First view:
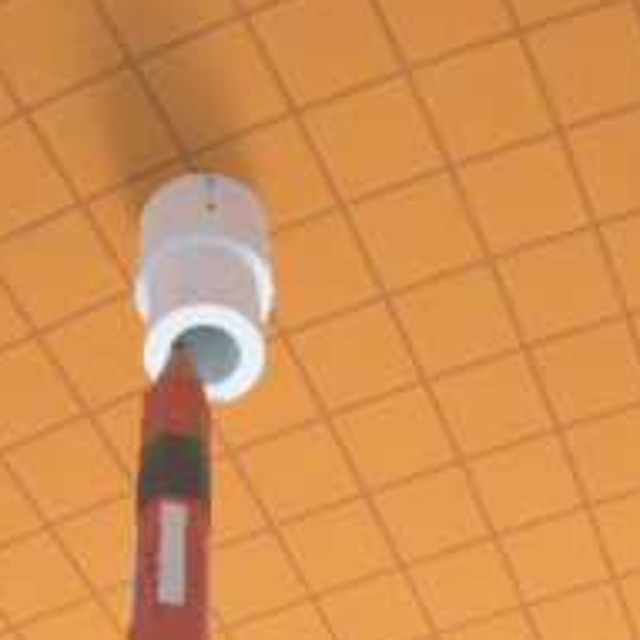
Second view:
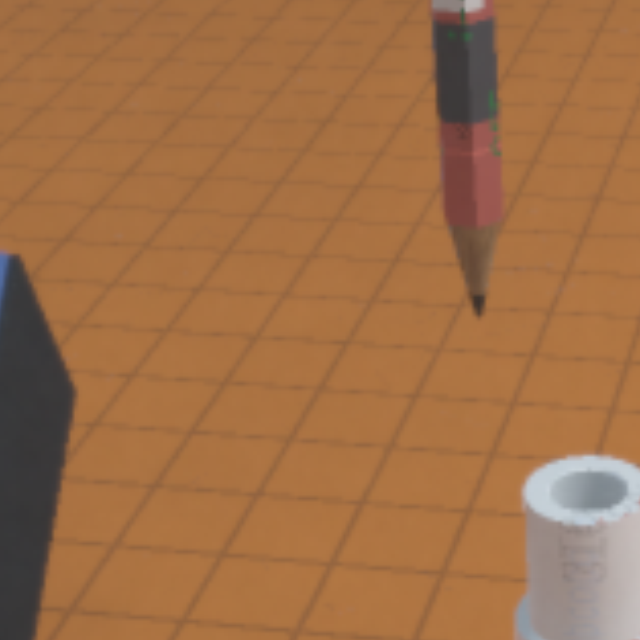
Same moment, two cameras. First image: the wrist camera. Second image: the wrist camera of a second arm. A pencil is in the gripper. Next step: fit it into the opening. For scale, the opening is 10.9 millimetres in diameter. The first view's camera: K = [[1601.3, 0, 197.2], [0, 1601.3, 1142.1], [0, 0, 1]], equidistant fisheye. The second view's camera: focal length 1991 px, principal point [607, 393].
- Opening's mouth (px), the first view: [204, 355]
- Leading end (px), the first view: [179, 344]
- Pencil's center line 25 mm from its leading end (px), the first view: [176, 441]
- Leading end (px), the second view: [478, 315]
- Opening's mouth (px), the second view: [587, 489]
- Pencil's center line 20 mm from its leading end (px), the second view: [471, 180]
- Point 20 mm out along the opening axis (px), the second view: [585, 363]
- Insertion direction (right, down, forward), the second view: [0.01, 0.87, 0.49]
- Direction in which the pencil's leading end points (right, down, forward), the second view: [0.02, 0.87, 0.50]
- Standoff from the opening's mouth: 24 mm
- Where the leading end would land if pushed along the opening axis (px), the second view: [486, 467]
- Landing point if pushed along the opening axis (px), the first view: [181, 266]

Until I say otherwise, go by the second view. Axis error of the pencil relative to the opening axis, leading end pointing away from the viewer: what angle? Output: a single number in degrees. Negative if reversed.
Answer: 0

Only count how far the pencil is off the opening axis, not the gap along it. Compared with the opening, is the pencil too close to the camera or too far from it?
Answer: Too far

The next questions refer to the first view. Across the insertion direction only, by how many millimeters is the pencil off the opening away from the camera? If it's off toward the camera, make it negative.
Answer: -15 mm
